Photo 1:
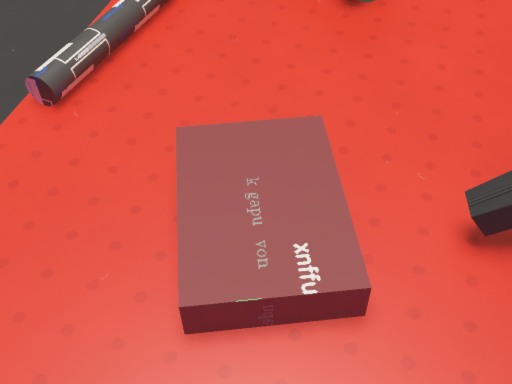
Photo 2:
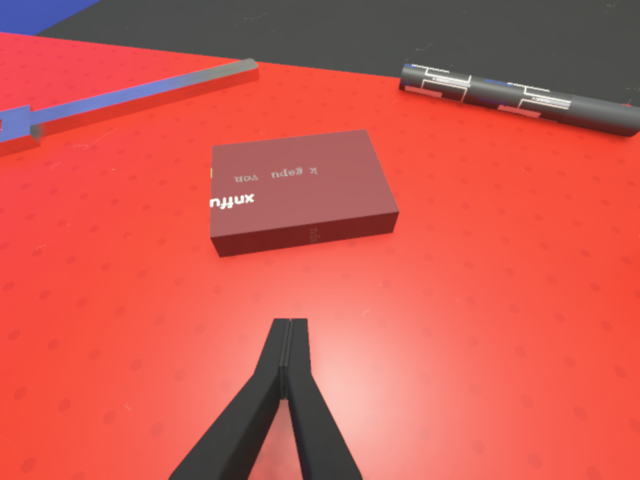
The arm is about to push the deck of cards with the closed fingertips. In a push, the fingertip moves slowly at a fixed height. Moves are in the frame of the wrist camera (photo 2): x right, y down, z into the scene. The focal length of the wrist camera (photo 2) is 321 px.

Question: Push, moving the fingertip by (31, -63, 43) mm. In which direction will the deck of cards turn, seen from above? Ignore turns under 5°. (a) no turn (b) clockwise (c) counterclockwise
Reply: c

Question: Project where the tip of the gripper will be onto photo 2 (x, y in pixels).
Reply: (362, 179)

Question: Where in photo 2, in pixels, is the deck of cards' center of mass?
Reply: (299, 187)

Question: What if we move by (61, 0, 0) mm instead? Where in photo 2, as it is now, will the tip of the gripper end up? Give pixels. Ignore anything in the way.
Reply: (463, 332)

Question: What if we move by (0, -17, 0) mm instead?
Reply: (291, 285)

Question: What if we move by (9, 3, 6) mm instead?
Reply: (317, 337)
